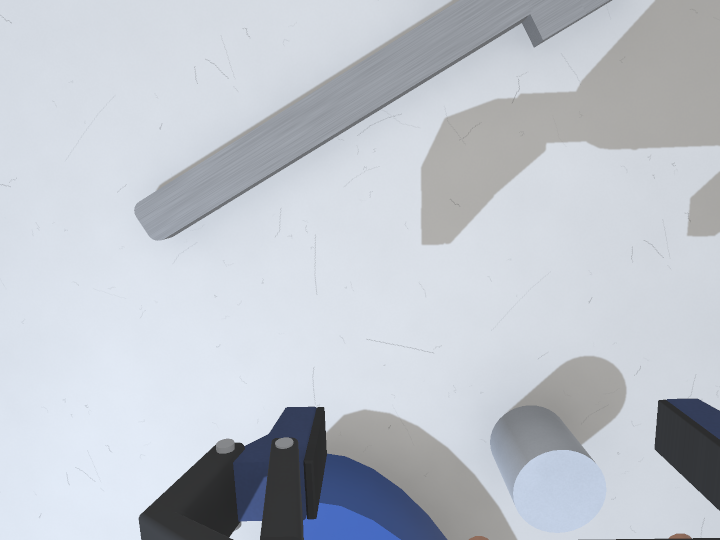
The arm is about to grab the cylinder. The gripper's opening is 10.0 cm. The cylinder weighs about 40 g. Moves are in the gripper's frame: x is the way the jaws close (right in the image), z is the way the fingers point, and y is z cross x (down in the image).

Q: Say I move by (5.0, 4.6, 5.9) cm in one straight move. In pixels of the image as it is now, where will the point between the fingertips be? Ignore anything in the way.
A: (571, 454)

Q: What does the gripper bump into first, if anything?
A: Nothing

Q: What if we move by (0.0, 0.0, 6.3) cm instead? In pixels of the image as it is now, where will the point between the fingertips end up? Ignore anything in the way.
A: (454, 354)

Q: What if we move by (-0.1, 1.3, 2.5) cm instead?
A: (469, 425)
